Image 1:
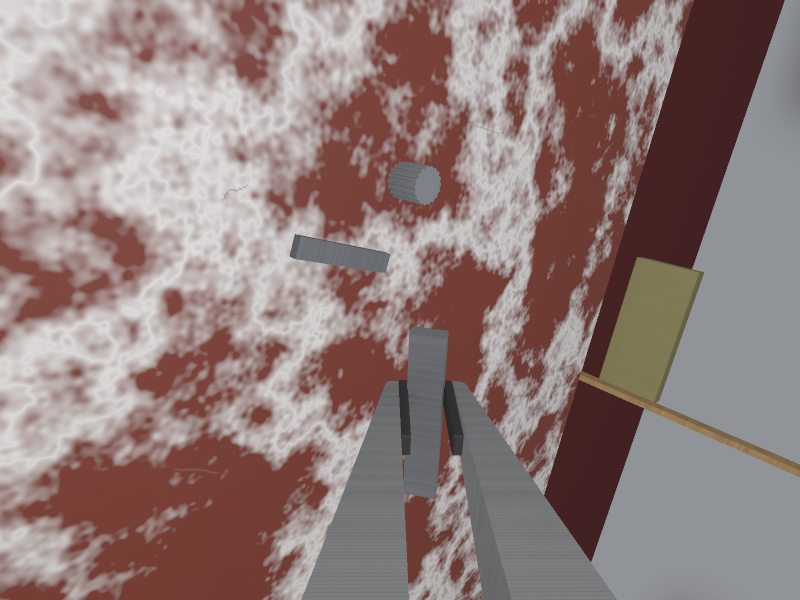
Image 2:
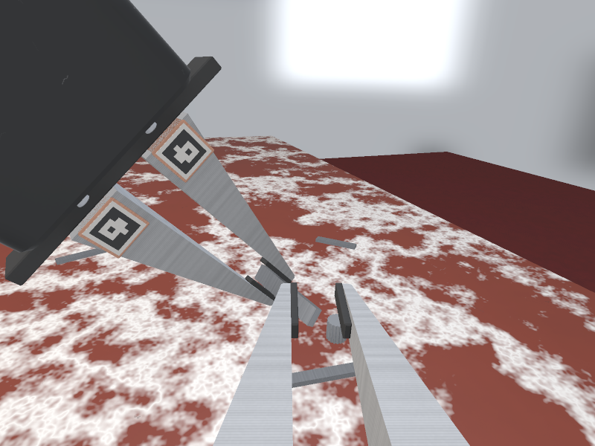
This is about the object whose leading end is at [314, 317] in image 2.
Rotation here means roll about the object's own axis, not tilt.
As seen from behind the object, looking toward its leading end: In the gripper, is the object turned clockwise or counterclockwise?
Clockwise

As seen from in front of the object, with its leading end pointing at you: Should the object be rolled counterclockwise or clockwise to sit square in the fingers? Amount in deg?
14° clockwise

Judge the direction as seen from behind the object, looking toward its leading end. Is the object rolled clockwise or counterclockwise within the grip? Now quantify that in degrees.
14° clockwise

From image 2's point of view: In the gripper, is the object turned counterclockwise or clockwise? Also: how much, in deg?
14° counterclockwise
